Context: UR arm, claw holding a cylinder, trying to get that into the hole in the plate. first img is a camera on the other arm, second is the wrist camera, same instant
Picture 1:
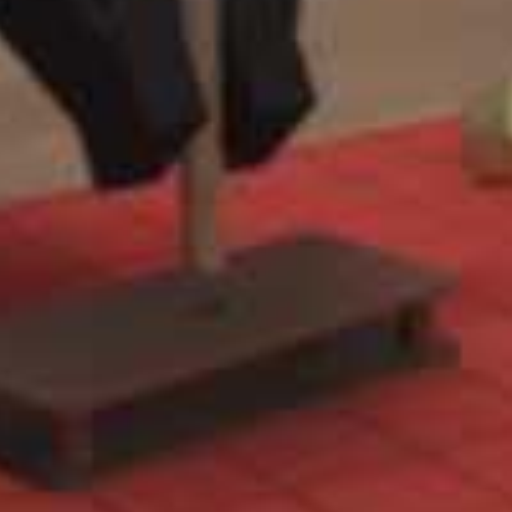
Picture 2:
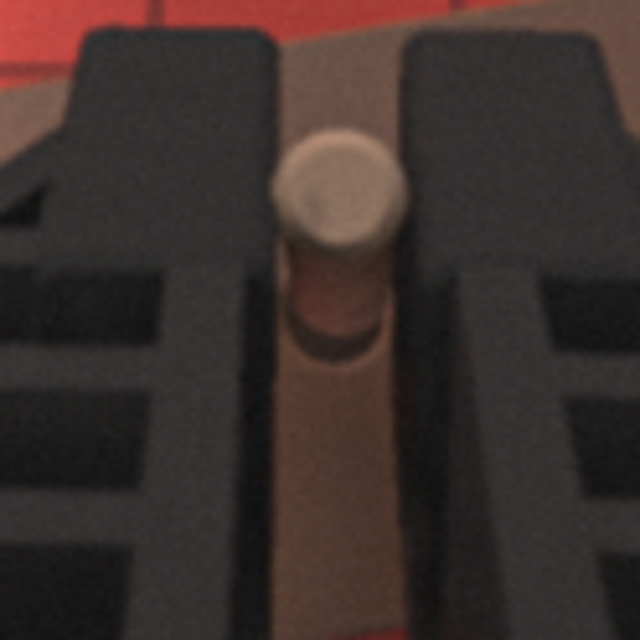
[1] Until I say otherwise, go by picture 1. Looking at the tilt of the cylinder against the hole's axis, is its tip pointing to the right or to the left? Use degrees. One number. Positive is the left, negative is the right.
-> 2

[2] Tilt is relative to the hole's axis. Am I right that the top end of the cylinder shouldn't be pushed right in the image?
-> Yes

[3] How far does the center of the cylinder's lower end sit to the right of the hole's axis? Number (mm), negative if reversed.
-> 0.2

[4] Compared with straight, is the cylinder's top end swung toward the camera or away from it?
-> The top end is swung away from the camera.

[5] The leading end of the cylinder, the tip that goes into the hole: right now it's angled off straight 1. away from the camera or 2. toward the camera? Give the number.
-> 2
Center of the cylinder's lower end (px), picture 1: [203, 270]
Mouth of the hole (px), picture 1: [203, 307]
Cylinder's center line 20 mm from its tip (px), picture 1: [199, 116]
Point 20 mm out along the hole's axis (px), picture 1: [194, 157]
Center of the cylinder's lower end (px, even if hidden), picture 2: [341, 286]
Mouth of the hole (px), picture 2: [334, 313]
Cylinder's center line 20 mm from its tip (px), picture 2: [340, 241]
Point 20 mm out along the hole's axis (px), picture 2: [358, 251]
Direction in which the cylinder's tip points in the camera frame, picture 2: [0.04, 0.18, 0.98]
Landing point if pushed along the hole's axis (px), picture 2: [336, 301]
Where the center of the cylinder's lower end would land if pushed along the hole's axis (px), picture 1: [205, 308]
